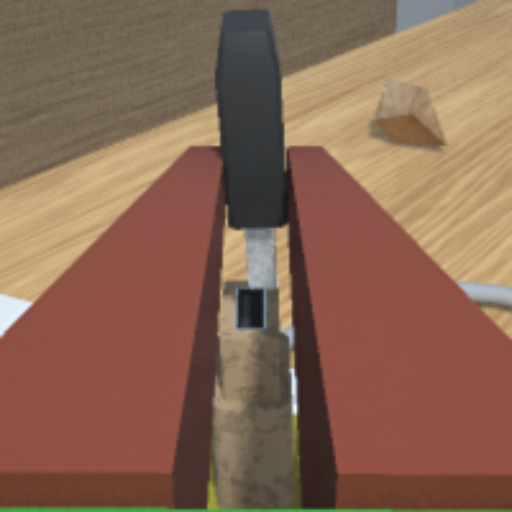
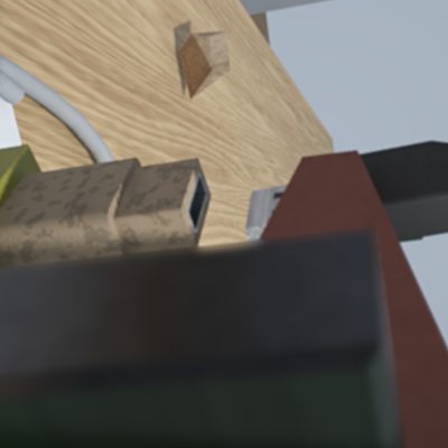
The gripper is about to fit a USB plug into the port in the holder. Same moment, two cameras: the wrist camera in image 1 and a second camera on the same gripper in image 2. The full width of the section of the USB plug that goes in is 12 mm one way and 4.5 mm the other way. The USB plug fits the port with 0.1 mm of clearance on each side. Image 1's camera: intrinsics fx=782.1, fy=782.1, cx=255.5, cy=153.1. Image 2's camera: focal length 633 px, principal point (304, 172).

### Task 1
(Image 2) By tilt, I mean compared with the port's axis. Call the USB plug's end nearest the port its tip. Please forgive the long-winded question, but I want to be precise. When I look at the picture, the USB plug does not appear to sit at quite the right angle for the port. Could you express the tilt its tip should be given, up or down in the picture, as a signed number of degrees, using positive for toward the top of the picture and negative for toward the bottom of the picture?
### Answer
+2°

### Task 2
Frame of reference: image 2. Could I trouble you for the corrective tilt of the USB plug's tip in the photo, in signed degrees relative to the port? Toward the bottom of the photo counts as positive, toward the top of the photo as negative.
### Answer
-2°

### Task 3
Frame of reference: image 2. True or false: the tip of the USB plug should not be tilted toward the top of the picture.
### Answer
False

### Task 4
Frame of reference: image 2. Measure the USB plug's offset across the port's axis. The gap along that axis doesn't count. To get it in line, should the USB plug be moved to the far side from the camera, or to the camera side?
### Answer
To the far side from the camera, 2.2 mm.

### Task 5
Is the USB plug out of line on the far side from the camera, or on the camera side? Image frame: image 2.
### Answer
On the camera side, 2.2 mm.

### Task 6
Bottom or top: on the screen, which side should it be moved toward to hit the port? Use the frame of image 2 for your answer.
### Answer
top

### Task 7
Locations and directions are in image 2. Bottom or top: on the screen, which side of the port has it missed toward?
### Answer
bottom
